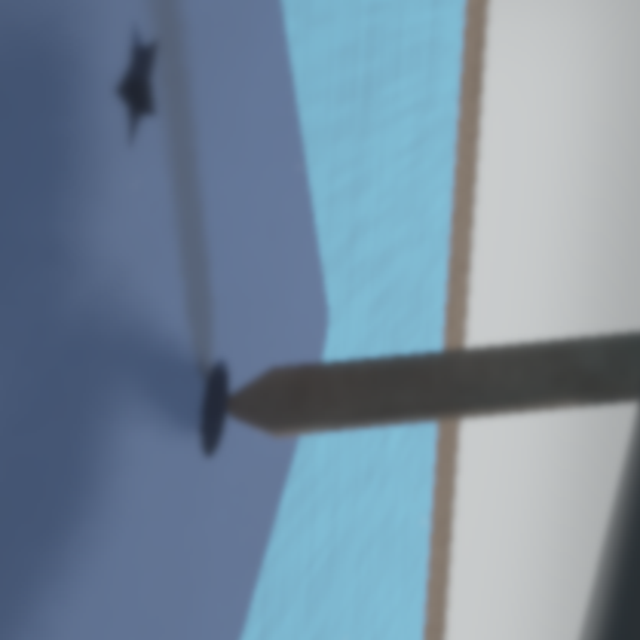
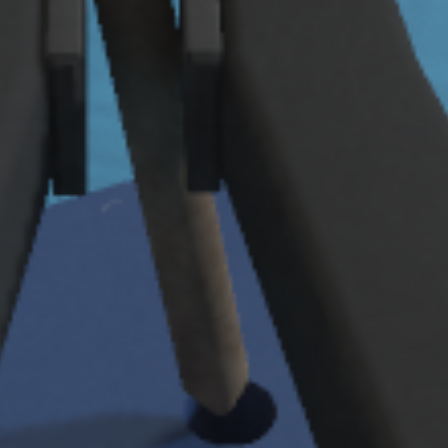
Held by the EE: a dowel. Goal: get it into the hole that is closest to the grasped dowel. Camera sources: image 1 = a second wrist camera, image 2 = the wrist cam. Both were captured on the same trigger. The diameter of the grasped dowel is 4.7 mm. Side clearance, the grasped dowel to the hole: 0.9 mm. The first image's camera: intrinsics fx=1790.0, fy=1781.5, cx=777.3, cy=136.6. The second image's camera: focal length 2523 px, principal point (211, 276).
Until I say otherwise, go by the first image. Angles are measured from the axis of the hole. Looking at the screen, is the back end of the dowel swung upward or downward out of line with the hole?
upward
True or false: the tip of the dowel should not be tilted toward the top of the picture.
False
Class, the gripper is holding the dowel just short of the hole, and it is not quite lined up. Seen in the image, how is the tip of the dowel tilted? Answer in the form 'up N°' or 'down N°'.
down 10°
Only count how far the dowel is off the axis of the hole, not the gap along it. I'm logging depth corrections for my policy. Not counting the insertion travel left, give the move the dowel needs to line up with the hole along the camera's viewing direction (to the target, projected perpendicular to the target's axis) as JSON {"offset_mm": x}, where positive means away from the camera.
{"offset_mm": 0.9}
